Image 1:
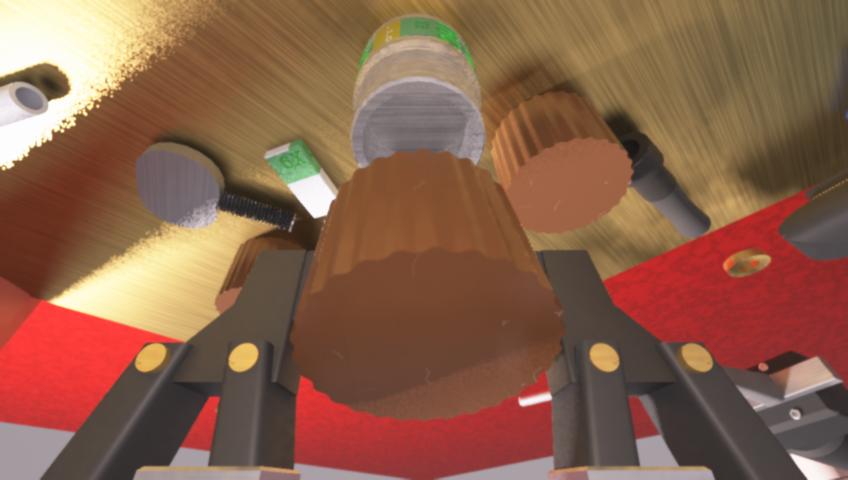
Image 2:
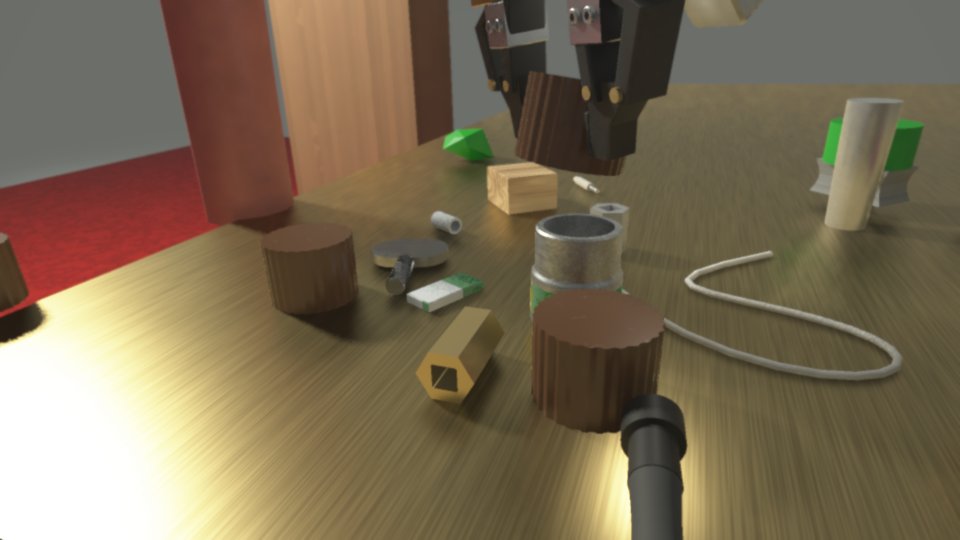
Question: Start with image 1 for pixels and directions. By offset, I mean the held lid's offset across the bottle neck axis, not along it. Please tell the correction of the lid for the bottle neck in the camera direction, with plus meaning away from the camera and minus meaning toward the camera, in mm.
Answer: -7 mm

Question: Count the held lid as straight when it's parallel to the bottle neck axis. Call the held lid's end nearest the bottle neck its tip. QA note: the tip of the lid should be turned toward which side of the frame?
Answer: Right

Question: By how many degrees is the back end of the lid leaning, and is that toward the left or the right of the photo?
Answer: 2°, toward the right.

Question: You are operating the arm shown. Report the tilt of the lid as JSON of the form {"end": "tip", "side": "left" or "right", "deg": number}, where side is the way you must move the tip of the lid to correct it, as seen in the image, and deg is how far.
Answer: {"end": "tip", "side": "right", "deg": 2}

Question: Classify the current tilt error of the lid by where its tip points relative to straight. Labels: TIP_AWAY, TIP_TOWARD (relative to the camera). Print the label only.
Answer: TIP_AWAY
